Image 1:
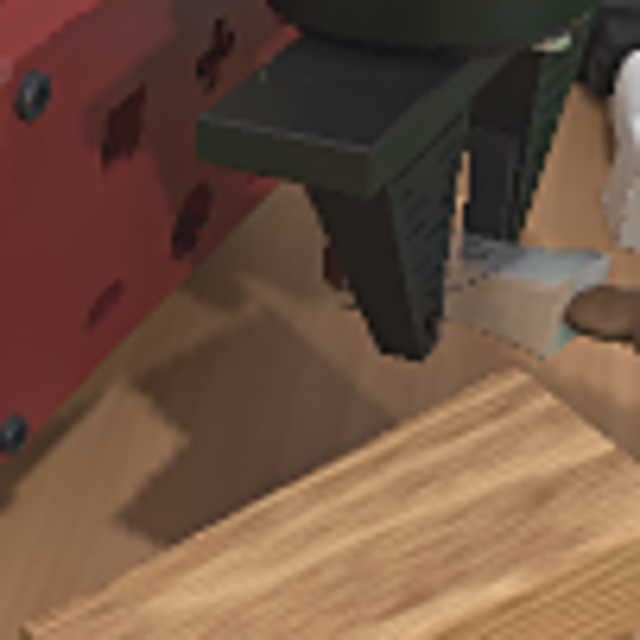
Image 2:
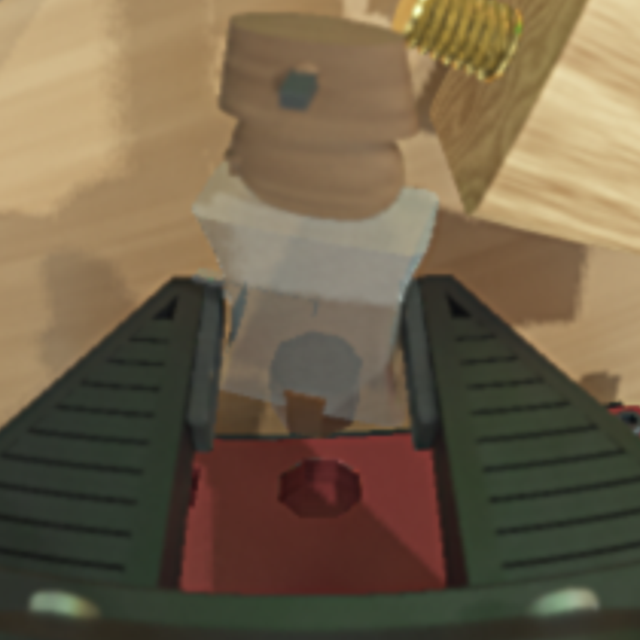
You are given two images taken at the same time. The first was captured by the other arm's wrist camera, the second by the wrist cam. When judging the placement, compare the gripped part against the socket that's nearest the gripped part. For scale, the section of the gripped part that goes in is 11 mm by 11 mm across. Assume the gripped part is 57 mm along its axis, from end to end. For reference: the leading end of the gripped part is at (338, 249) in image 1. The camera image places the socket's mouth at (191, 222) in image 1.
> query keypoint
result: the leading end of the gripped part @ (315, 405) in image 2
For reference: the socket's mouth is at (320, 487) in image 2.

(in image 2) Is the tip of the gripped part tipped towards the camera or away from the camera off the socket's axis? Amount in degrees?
away, 10°

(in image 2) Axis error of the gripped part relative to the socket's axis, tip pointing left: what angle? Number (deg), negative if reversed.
+2

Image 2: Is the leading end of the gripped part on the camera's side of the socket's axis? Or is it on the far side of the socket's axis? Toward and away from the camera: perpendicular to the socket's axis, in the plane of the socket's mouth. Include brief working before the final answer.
Image 2: tip at (315, 405), socket at (320, 487)
Image 1: tip at (338, 249), socket at (191, 222)
Let g be the gap along the axis, d the offset away from image 2's camera, and s the offset to the right in image 2
s ≈ 0.1 mm
In image 2 it looks 11.5 mm out along the axis: 0.64 g + 0.77 d = 11.5
In image 1 it looks 21.9 mm out along the axis: 0.94 g + 0.21 d - 0.26 s = 21.9
Solving: g = 24.5 mm, d = -5.5 mm
=> camera's side
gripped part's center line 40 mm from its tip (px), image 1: (602, 311)
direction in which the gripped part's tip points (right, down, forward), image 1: [-0.83, -0.30, 0.47]
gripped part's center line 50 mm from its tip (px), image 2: (315, 94)
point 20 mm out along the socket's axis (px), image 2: (315, 401)
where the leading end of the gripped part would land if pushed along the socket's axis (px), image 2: (322, 512)
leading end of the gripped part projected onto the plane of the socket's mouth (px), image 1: (194, 193)
